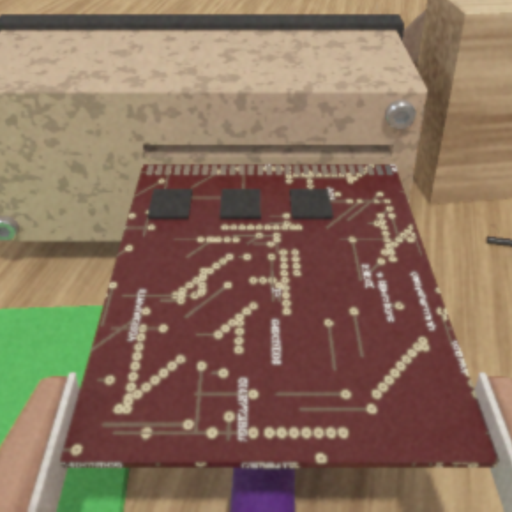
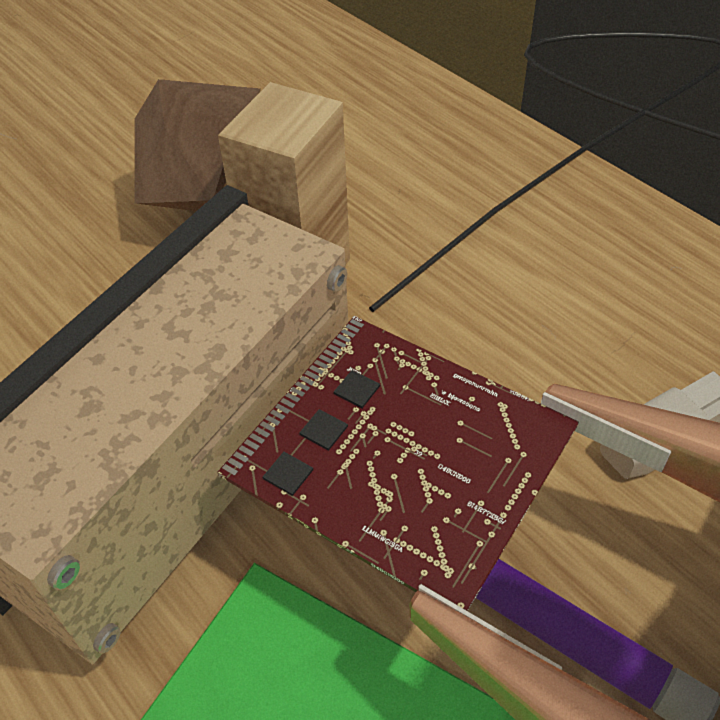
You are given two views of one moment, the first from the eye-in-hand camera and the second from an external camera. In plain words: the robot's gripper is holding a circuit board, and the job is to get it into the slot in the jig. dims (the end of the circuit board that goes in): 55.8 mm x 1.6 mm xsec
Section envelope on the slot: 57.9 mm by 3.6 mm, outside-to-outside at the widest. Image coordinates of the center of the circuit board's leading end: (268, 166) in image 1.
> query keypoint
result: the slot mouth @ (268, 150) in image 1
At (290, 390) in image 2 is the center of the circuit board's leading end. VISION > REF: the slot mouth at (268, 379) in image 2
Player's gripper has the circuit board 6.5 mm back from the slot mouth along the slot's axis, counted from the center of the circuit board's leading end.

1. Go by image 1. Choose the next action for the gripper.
It's lined up and straight, so push it straight in.
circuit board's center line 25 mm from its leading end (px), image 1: (271, 248)
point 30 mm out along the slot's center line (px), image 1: (271, 243)
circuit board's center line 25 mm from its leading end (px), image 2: (377, 435)
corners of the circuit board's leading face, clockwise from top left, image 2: (351, 317), (352, 321), (220, 472), (218, 469)
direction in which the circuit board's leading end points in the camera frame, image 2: [-0.84, -0.41, 0.36]
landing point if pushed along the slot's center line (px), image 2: (268, 378)
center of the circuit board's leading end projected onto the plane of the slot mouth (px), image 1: (268, 149)
